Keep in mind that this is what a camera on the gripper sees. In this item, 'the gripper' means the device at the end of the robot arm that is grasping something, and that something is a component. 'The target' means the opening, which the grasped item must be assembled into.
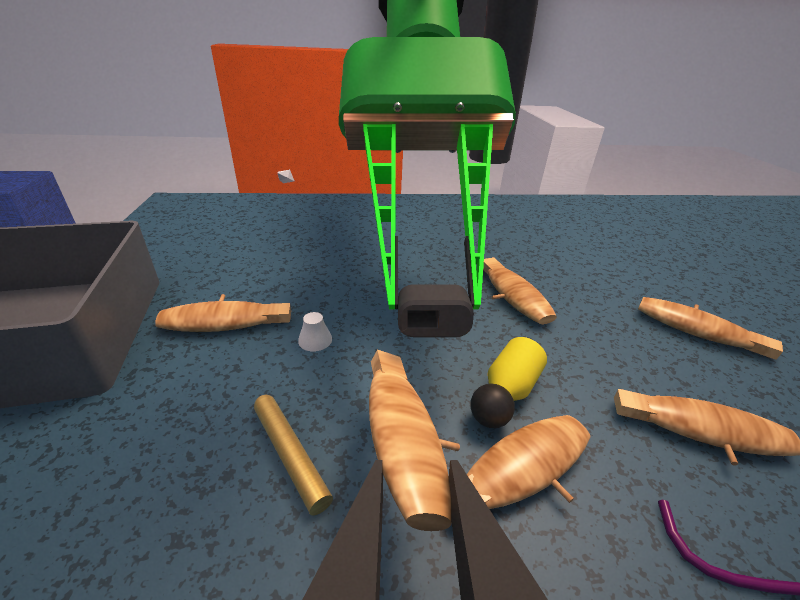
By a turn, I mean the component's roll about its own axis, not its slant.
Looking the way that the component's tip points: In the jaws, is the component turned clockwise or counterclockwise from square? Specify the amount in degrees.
clockwise, 27°
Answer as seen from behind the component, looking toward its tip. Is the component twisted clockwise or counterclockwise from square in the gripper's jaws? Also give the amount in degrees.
clockwise, 27°
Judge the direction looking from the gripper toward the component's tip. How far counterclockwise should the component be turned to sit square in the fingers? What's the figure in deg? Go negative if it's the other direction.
27
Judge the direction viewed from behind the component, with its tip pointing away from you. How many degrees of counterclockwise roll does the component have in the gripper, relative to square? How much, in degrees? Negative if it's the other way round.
-27
